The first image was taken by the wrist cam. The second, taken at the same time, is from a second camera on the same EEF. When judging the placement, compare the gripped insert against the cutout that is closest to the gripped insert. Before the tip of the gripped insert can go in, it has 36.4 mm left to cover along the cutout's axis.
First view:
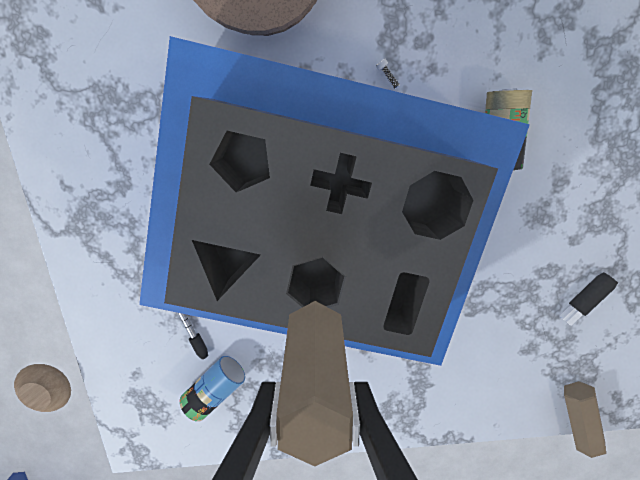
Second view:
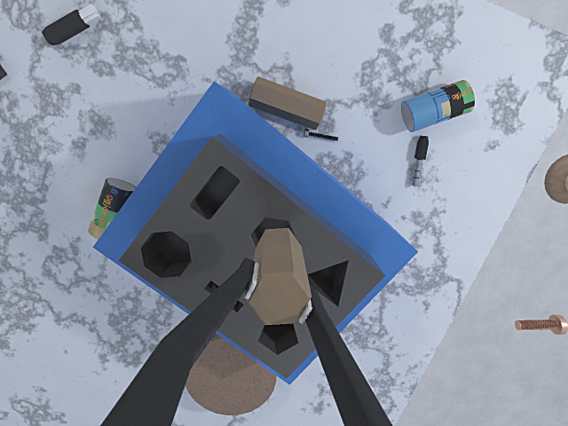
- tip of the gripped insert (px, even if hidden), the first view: (315,326)
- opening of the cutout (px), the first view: (315,285)
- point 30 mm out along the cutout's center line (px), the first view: (316,308)
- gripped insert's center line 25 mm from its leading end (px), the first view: (315,353)
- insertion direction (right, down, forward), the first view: [0.00, -0.30, 0.96]
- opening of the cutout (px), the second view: (273,239)
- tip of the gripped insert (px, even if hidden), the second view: (278,247)
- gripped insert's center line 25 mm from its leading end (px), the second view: (278,261)
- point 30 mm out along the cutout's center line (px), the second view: (272,252)
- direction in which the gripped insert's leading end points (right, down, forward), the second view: [-0.01, -0.24, 0.97]
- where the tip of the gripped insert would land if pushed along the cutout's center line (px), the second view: (278,231)
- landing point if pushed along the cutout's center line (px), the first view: (315,296)

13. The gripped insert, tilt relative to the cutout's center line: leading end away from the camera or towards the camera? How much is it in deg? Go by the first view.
1 degree towards

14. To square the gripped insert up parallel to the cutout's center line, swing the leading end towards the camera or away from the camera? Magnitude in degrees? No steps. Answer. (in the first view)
1 degree away

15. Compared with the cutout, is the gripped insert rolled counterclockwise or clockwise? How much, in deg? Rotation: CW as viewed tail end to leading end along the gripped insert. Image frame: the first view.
13 degrees counterclockwise

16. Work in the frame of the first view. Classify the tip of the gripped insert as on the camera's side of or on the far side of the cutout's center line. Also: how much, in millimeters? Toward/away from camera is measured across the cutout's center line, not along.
7 mm to the far side

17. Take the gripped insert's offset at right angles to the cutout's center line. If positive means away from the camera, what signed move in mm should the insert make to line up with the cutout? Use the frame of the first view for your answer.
-7 mm

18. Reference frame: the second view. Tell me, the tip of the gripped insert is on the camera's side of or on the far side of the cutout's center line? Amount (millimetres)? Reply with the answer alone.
6 mm to the camera's side

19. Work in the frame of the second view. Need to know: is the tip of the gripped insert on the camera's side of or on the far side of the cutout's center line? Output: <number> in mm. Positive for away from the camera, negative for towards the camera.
-6

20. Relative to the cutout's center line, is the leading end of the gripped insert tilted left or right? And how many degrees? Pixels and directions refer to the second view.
0 degrees
